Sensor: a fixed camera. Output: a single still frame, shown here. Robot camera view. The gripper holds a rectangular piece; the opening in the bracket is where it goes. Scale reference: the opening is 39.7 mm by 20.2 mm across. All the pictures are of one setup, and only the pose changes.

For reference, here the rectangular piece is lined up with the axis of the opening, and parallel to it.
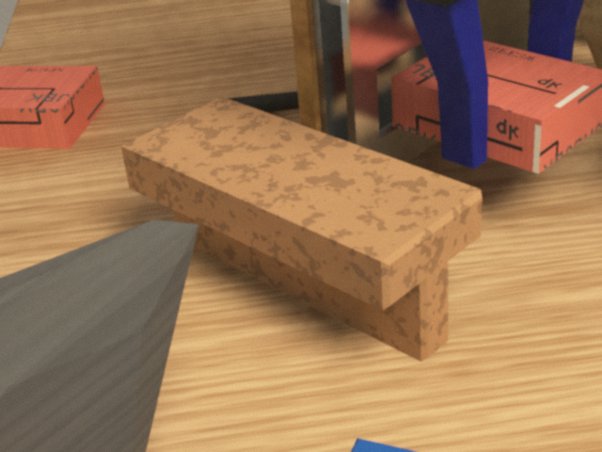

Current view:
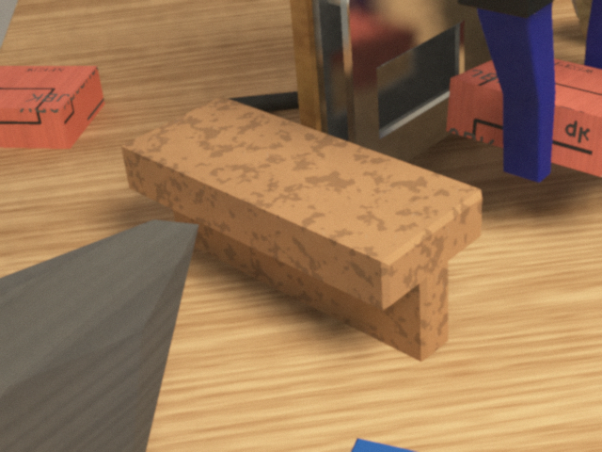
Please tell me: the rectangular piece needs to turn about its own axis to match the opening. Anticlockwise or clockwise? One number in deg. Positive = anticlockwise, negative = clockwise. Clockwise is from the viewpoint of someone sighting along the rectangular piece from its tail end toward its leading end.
8
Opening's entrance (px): (422, 78)
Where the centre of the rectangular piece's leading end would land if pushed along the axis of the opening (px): (429, 74)
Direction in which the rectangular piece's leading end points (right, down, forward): [-0.76, -0.30, 0.57]

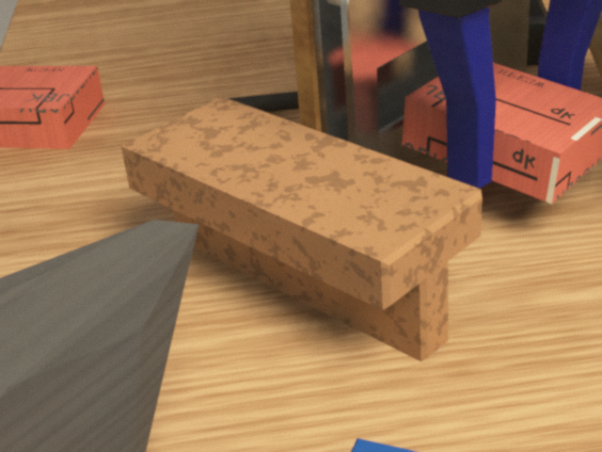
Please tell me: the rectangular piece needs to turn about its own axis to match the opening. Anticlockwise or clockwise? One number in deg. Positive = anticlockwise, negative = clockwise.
1
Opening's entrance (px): (422, 78)
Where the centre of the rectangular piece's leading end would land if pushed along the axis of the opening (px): (423, 95)
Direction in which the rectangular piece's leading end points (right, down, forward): [-0.77, -0.37, 0.52]

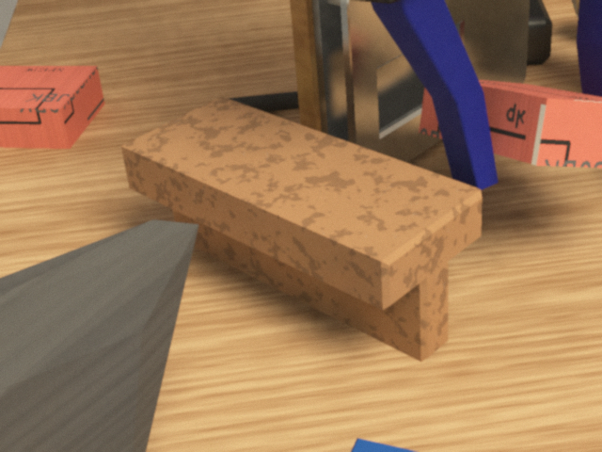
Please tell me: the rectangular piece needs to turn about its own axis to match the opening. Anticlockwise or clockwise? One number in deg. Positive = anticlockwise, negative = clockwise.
21
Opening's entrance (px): (422, 78)
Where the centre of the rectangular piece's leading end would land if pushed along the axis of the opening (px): (405, 87)
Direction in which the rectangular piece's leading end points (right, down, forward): [-0.46, -0.24, 0.86]

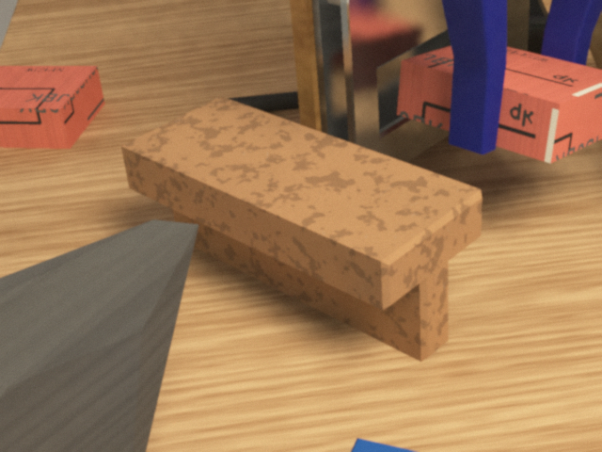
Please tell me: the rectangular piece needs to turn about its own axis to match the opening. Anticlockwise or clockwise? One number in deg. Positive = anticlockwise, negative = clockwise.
10
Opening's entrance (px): (422, 78)
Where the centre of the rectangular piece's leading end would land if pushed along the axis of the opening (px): (411, 68)
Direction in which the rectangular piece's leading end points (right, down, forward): [-0.73, -0.32, 0.60]

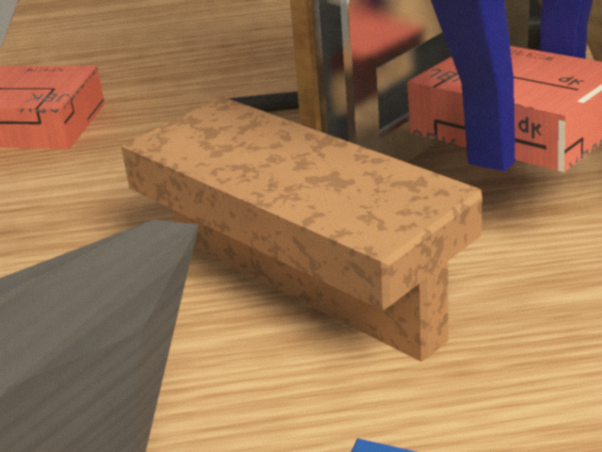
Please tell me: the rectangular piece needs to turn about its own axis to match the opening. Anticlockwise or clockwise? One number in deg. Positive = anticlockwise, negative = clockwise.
1
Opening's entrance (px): (422, 78)
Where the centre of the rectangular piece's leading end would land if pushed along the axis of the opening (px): (416, 77)
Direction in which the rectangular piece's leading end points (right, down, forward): [-0.73, -0.26, 0.63]

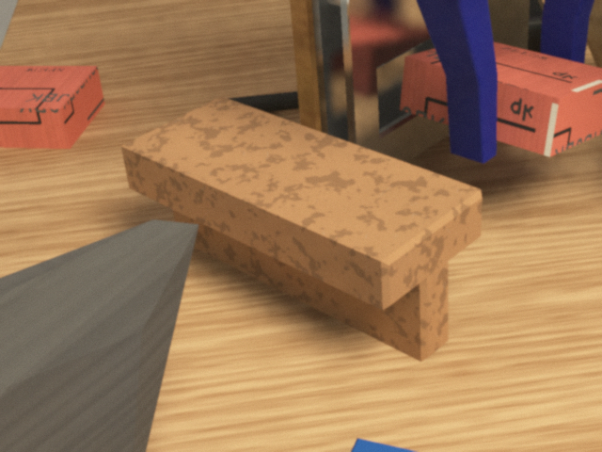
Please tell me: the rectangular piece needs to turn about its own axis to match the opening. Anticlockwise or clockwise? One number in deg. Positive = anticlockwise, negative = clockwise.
11
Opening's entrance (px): (422, 78)
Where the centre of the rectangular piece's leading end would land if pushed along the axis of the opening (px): (423, 68)
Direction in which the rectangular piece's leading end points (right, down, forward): [-0.73, -0.32, 0.60]

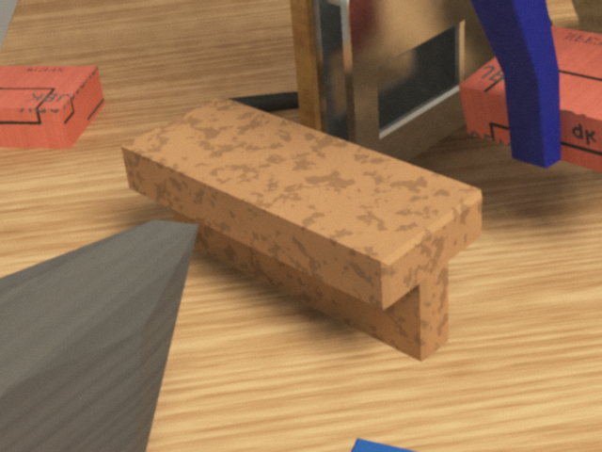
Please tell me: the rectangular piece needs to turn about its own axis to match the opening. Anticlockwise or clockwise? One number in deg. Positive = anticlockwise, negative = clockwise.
-10
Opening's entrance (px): (422, 78)
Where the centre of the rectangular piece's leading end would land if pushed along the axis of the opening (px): (423, 56)
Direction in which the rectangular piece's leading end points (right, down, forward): [-0.65, -0.29, 0.70]
